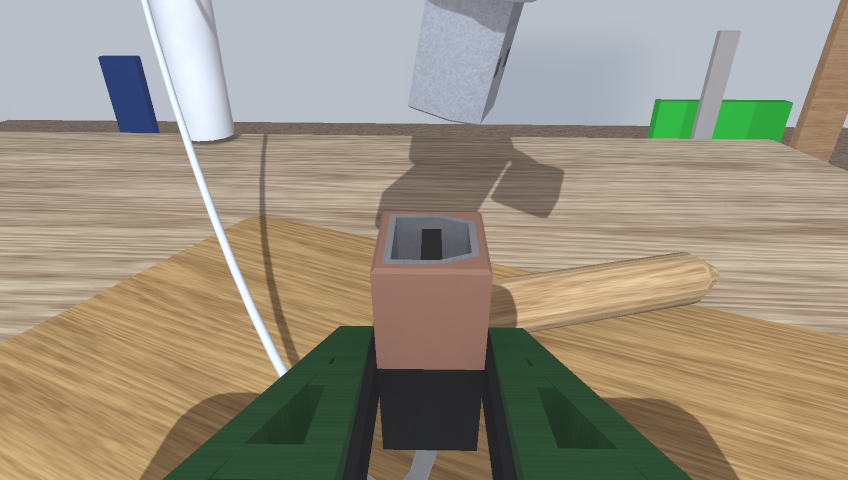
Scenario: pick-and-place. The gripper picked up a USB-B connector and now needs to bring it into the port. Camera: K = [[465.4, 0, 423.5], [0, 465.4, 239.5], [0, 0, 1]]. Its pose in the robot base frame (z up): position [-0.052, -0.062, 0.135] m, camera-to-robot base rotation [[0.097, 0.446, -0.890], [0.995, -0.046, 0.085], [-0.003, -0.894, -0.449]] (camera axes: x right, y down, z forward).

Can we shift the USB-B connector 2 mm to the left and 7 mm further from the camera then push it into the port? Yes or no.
No. That move goes the wrong way. Swing the USB-B connector's rear end 11° to the left and 9° further from the camera, pivoting on its tip. Twist it 20° anticlockwise, as seen from its rear end. Move the USB-B connector 2 mm to the left and 7 mm nearer to the camera. Then slide it straight in.

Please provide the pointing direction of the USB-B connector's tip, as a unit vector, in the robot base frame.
[-0.25, -0.16, -0.96]

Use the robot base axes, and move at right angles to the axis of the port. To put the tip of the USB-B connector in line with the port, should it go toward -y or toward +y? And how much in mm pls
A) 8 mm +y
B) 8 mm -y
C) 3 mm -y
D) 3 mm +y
C

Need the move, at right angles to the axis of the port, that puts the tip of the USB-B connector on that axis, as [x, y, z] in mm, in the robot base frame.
[6.6, -3.0, -0.5]

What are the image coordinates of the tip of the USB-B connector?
[453, 105]

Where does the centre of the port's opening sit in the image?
[431, 237]

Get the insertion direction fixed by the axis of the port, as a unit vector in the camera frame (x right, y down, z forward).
[0.00, 0.86, 0.52]

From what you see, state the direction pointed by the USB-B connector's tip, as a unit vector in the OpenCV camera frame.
[-0.18, 0.75, 0.64]

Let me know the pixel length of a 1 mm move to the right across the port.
9.5

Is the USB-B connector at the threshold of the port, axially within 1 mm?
no

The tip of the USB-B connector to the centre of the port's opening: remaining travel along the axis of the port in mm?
12 mm

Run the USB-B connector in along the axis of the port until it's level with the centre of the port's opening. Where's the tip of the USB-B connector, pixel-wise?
[450, 207]
